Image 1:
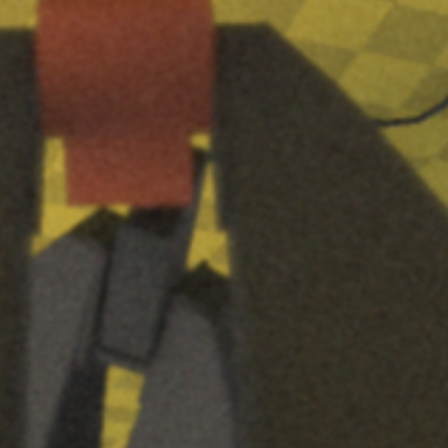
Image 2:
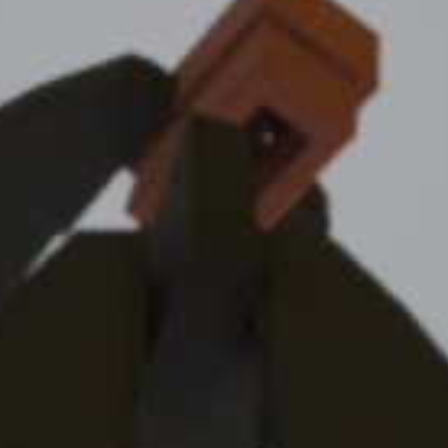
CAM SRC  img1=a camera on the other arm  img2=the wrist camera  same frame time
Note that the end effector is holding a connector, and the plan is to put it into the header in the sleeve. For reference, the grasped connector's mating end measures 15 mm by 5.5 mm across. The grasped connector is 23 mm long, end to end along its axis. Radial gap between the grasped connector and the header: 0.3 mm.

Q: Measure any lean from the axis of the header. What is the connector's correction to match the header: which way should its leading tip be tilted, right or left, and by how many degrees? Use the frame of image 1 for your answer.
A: Left, 7 degrees
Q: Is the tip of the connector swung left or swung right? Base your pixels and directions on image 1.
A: It's swung right.
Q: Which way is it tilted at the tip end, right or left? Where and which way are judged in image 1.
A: right
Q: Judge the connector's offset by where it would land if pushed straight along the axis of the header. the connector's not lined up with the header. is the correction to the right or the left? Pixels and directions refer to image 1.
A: to the left
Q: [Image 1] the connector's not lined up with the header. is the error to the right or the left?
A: to the right
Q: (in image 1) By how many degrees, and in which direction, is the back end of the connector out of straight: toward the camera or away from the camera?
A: 2°, away from the camera
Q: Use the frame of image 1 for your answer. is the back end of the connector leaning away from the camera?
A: yes
